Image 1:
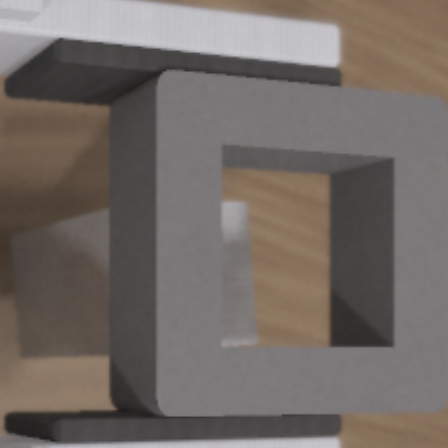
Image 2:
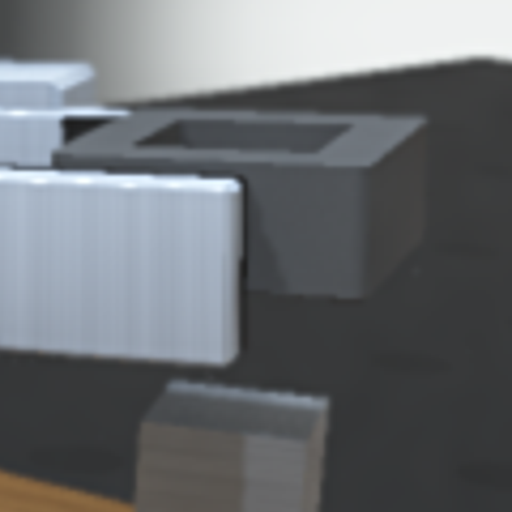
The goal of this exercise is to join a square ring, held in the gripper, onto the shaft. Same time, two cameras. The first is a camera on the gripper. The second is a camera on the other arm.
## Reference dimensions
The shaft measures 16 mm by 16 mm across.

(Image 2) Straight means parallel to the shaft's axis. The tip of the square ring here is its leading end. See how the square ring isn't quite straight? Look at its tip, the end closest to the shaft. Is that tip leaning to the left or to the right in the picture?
Right
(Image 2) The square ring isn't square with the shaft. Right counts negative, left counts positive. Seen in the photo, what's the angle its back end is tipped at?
4°
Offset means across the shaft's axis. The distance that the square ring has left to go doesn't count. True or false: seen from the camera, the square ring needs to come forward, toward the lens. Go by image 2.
True
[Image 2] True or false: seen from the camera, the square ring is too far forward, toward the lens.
False
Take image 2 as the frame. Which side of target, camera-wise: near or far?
Far.
